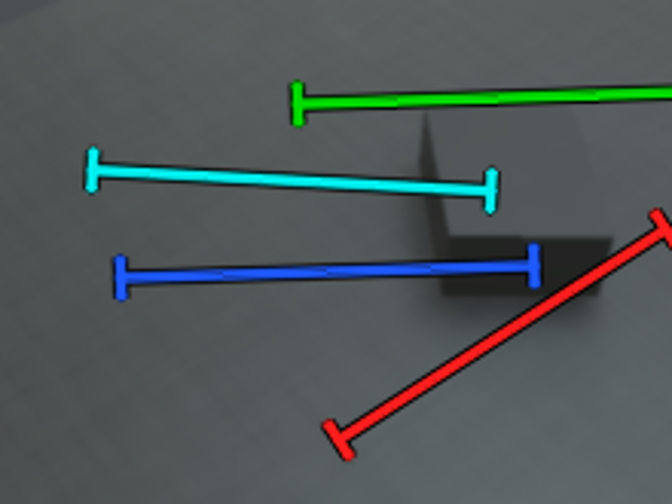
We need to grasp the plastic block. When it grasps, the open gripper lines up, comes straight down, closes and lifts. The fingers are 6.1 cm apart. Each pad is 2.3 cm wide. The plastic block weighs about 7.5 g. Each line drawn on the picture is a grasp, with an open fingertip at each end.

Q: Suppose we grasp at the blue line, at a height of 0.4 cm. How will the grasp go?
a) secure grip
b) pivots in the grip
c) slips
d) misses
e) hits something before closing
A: e
